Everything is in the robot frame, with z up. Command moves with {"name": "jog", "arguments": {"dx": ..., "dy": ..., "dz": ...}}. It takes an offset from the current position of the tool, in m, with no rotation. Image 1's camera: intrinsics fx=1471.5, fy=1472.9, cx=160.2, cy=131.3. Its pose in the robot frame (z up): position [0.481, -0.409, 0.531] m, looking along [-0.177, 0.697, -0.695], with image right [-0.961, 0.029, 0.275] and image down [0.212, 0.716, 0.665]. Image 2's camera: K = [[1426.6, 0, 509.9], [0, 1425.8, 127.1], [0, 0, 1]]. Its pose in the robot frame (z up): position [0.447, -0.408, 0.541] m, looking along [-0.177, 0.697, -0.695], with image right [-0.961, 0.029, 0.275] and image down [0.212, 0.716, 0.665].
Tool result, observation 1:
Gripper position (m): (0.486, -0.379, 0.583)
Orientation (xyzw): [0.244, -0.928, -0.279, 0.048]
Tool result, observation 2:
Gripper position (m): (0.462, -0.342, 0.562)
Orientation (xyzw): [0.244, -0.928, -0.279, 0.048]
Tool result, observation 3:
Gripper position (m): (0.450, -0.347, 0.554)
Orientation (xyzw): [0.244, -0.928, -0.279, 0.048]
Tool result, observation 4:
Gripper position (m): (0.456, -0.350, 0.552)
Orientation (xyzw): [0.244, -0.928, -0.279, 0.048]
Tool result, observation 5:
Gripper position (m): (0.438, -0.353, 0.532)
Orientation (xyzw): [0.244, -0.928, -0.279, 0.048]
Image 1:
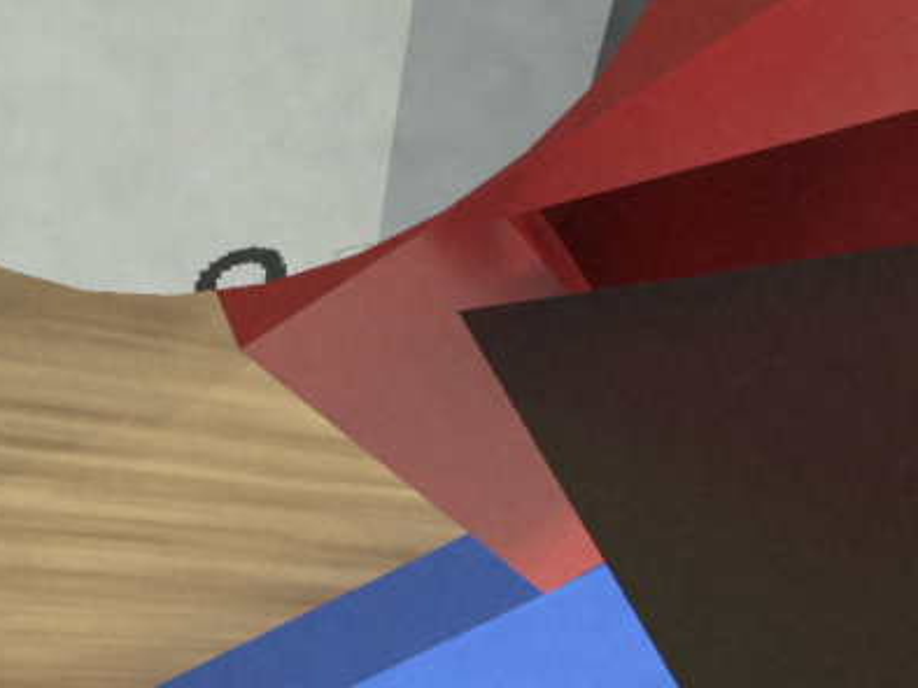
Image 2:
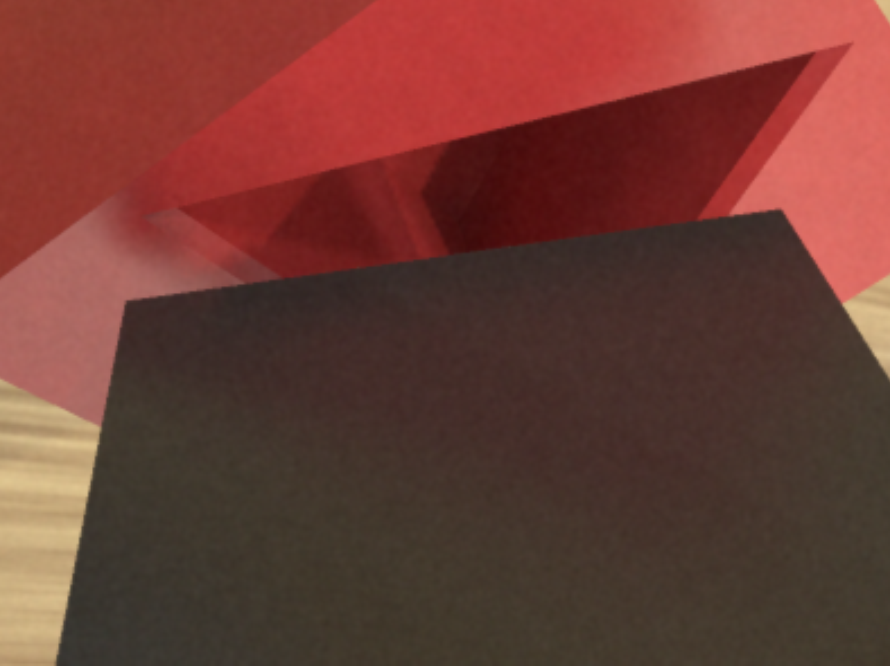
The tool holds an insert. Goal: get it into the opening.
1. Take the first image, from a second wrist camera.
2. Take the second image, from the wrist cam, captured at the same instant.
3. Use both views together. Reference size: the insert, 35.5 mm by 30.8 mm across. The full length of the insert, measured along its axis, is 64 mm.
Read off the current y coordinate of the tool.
-0.353

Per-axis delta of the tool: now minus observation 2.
(-0.024, -0.011, -0.030)

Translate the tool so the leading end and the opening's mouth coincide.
{"name": "jog", "arguments": {"dx": -0.005, "dy": -0.003, "dz": -0.007}}
